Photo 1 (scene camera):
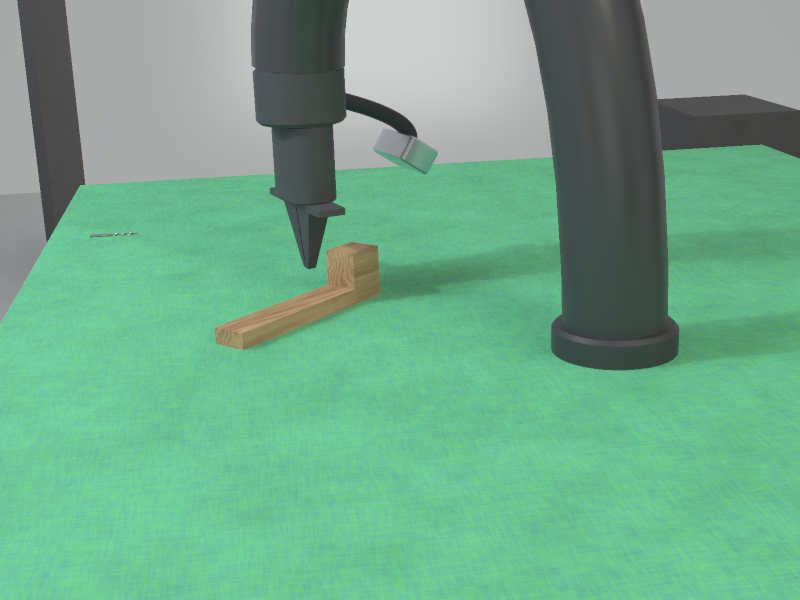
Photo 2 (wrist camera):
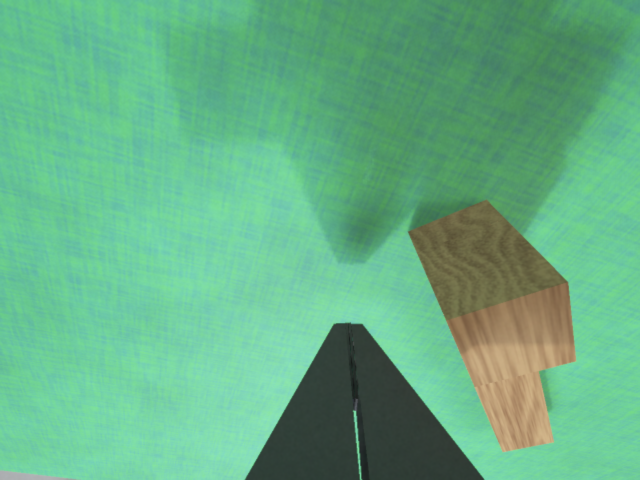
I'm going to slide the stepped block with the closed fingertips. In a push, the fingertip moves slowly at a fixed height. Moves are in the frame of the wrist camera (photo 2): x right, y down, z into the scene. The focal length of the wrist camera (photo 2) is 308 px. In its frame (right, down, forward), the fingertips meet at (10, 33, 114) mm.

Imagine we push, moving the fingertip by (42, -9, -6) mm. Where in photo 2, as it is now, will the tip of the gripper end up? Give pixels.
(468, 308)

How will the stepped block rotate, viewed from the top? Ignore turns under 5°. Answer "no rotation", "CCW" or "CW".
CW

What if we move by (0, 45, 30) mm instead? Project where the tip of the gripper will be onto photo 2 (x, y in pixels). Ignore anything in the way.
(341, 407)
